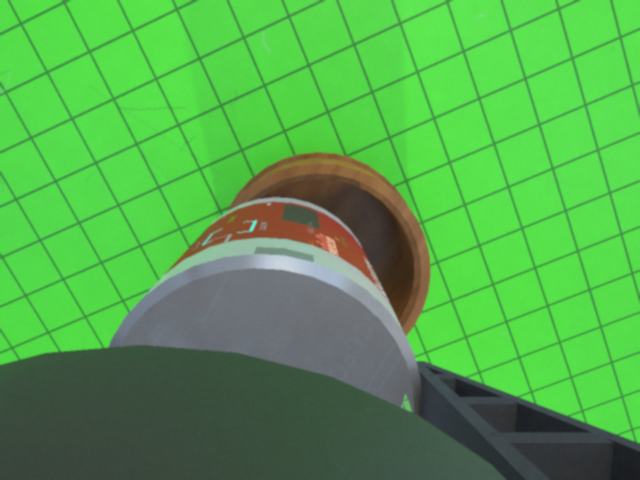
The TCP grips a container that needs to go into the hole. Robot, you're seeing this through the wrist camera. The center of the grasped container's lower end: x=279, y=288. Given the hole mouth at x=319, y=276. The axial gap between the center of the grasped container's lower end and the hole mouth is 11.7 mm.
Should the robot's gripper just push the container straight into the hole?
Not yet. Shift the container 13 mm right. Then guide it straight in.

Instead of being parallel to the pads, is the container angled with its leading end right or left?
left
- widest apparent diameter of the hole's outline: 192 px
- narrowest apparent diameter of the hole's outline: 183 px
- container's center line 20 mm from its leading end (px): x=276, y=310
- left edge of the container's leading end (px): x=192, y=279
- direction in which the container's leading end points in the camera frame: [-0.03, -0.25, 0.97]
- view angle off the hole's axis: 18 degrees
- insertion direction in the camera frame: [0.00, -0.25, 0.97]
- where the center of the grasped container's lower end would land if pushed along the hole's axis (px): x=281, y=277
